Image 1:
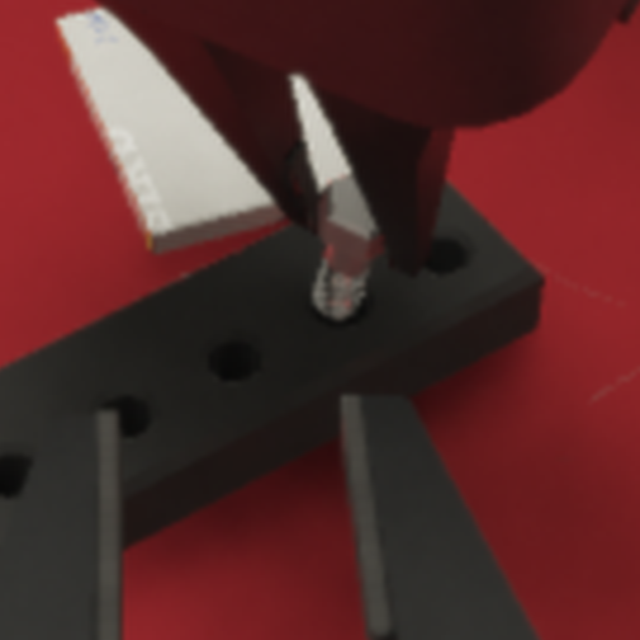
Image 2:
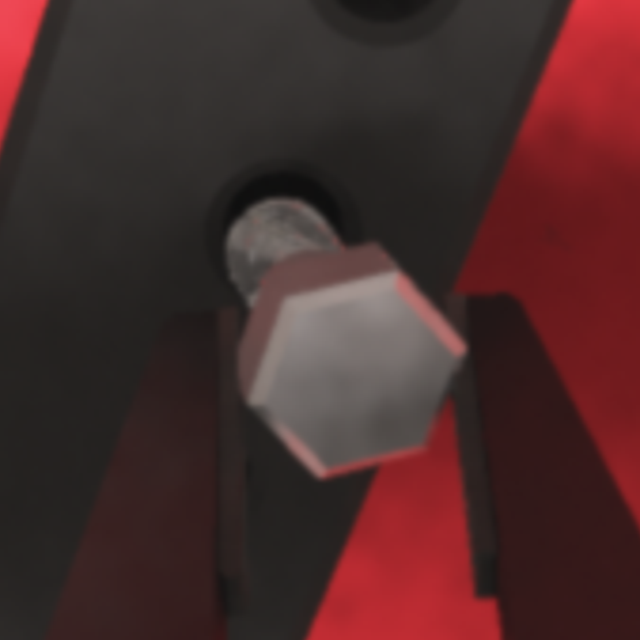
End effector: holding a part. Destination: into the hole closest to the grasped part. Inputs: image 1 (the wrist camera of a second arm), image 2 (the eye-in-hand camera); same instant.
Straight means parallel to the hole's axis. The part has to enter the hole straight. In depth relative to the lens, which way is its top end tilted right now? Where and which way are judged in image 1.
Toward the lens

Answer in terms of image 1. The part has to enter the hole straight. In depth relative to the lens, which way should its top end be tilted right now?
Away from the lens

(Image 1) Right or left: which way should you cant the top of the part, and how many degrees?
Left, 10 degrees

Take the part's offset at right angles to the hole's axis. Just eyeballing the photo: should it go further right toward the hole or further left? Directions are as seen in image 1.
It should go further right.

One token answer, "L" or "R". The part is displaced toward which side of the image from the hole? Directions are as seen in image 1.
L
